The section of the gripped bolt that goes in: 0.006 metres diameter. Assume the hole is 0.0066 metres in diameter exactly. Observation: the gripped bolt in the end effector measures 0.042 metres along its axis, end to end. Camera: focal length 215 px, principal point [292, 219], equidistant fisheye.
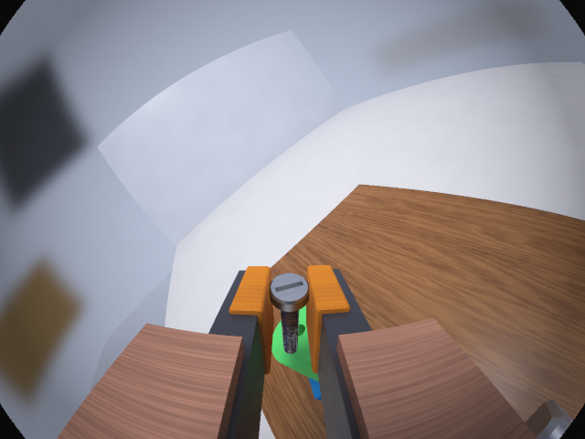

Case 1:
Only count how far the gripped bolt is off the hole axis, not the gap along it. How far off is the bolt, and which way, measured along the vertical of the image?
9 mm toward the bottom
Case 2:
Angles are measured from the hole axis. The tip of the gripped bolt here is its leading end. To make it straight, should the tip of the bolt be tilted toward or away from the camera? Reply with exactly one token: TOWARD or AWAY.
TOWARD
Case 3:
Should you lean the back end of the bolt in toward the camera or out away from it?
away
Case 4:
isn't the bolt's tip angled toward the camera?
no
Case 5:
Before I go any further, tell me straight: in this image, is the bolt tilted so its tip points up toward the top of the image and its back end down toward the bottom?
No
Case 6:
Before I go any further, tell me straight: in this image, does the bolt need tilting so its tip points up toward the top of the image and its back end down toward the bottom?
Yes
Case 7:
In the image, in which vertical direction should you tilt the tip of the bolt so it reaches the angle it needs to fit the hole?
Up
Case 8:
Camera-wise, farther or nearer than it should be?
Nearer
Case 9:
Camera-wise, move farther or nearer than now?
Farther
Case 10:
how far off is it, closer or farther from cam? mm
closer, 9 mm
